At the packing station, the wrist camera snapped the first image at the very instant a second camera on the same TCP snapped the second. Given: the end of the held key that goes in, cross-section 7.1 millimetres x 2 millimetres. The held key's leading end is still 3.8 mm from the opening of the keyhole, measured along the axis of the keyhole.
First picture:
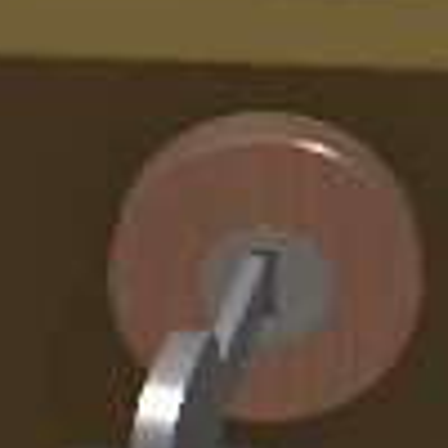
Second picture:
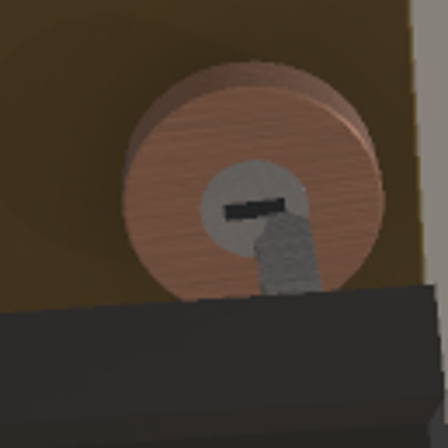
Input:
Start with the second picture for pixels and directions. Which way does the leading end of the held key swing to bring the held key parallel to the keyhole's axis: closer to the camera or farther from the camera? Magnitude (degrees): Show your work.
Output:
Leading end at (278, 220)
20 mm back along its center line: (287, 287)
If it were straight, that would be at (290, 310)
The difference has a component of 21.9 px closer to the camera
At about 7.9 px/mm, that's 21.9 / 7.9 = 2.8 mm
Its back end leans asin(2.8 / 20) = 8° that way, so its leading end points farther from the camera
Final answer: closer, 8 degrees
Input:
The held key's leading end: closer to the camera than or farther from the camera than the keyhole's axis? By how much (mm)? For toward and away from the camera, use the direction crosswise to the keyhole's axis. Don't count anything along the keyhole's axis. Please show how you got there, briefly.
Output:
The second picture: leading end at (278, 220), keyhole at (254, 209)
The first picture: leading end at (261, 276), keyhole at (264, 285)
Let g be the gap along the axis, d the offset away from the second picture's camera, and s the offset to the right in the second picture
s ≈ 2.7 mm
In the second picture it looks 1.6 mm out along the axis: 0.48 g + 0.88 d - 0.01 s = 1.6
In the first picture it looks -0.4 mm across the axis (right is positive): 1.0 d - 0.04 s = -0.4
Solving: g = 3.9 mm, d = -0.3 mm
Final answer: closer, 0.3 mm
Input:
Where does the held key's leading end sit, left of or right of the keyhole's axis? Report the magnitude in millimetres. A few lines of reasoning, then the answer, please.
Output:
Leading end at (278, 220), keyhole at (254, 209)
Gap along the axis ≈ 3.8 mm
Pushed straight in, it lands at (276, 205)
Its miss has a component of 22.0 px right
Scale that way ≈ 8.27 px/mm
Offset = 22.0 / 8.27 = 2.7 mm
Final answer: right, 2.7 mm
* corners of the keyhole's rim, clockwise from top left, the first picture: (253, 250), (276, 251), (274, 319), (251, 318)
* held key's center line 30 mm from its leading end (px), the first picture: (199, 422)
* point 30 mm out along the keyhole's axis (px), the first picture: (253, 432)
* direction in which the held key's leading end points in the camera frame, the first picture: [0.21, -0.38, 0.90]
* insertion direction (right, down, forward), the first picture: [0.07, -0.39, 0.92]
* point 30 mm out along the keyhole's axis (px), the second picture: (269, 346)
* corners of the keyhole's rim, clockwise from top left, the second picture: (222, 204), (284, 197), (286, 214), (225, 221)
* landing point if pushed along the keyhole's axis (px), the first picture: (262, 261)
